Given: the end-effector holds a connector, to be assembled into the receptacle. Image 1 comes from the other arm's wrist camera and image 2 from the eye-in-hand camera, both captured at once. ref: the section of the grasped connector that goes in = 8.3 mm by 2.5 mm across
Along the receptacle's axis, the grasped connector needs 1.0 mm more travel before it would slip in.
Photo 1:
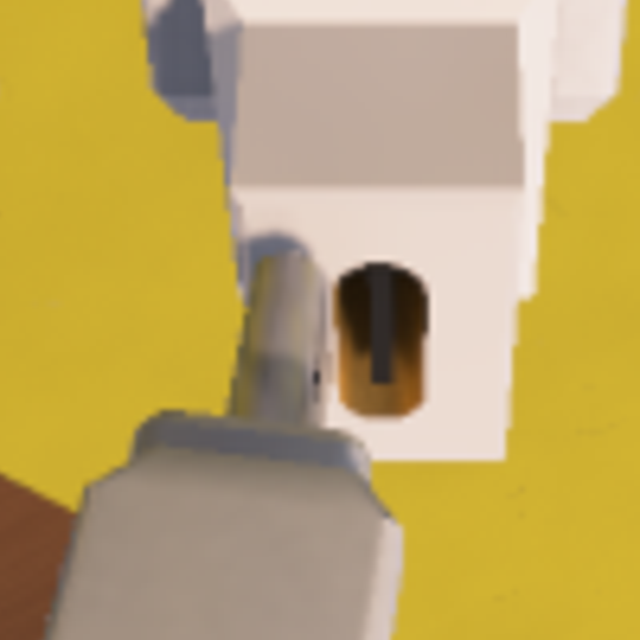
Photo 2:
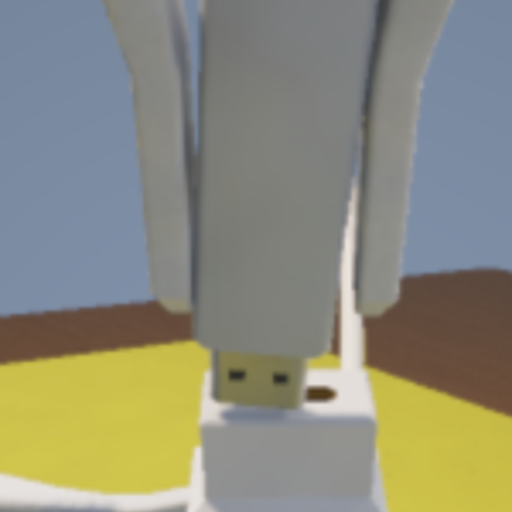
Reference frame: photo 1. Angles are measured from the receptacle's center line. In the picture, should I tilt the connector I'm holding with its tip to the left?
Yes
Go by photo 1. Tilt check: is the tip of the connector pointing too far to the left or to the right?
right
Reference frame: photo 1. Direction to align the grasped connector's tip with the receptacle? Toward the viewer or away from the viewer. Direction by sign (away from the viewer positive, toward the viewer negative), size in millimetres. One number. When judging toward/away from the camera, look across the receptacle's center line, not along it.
+2.6
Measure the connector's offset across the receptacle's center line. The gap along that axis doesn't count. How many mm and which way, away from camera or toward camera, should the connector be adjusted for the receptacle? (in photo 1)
2.6 mm away from the camera.
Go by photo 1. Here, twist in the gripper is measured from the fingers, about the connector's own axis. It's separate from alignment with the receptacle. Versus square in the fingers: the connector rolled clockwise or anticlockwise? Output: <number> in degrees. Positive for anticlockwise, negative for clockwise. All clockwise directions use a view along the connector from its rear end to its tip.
0
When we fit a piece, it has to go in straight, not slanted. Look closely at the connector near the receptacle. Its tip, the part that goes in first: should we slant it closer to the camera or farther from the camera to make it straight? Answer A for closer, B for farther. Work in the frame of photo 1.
B
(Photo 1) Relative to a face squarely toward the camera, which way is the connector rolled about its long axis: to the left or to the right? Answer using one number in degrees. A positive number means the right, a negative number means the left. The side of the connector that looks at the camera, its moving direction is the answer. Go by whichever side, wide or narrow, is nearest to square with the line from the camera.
-8
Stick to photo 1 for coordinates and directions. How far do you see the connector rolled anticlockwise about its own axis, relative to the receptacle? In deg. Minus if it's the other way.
-2
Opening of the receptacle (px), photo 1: (381, 346)
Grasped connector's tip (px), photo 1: (295, 321)
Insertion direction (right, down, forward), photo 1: [0.00, -0.84, 0.53]
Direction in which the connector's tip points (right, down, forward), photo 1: [0.12, -0.88, 0.47]
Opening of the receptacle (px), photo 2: (287, 394)
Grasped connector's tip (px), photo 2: (256, 400)
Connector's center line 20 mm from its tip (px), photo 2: (274, 178)
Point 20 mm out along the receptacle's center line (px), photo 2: (289, 167)
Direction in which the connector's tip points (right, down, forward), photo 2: [-0.09, 0.72, 0.69]
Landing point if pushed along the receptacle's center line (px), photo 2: (257, 410)
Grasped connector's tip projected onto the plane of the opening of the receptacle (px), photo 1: (296, 297)
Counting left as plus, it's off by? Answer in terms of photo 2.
2.7 mm
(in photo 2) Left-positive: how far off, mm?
2.7 mm
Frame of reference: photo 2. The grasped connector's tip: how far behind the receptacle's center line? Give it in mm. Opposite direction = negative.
-2.9
